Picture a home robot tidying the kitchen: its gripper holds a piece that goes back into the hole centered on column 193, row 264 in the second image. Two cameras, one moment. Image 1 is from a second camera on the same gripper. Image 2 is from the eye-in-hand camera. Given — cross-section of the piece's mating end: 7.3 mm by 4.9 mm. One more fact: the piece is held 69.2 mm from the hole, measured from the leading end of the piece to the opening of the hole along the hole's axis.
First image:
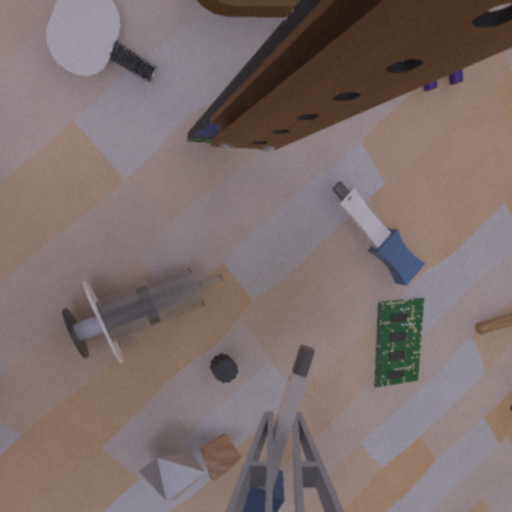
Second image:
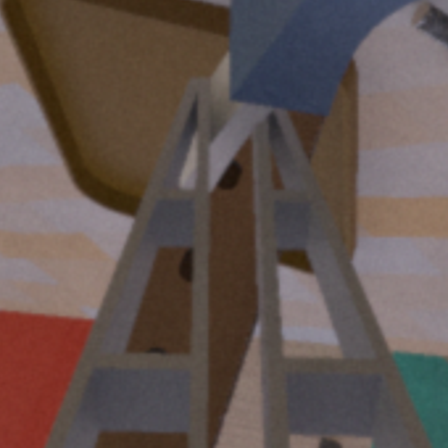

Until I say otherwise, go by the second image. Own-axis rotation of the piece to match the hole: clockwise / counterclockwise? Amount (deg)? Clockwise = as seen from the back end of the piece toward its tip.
clockwise, 20 degrees
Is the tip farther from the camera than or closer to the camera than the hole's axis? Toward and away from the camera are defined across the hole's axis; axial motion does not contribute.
closer
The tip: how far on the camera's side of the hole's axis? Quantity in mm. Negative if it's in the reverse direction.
11.1
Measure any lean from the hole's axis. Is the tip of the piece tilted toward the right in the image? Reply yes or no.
no
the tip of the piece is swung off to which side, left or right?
left
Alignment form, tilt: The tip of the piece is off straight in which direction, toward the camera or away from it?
The tip is off straight by 6° away from the camera.
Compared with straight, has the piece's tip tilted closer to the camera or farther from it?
Farther from the camera.
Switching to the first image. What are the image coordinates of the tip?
[307, 347]
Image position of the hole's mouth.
[308, 117]
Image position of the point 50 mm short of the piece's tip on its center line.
[263, 486]
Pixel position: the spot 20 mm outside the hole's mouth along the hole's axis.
[306, 187]
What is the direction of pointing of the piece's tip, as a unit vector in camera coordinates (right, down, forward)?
[0.28, -0.94, -0.18]
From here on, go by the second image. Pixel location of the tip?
[182, 170]
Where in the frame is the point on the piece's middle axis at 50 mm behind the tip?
[284, 29]
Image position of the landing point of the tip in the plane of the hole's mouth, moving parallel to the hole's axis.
[188, 314]
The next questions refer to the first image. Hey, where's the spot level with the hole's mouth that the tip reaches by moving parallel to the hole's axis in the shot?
[314, 107]
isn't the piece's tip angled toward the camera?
no
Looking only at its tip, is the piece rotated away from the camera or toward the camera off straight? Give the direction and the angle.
Away from the camera, 6°
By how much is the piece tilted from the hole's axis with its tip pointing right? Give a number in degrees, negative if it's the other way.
16
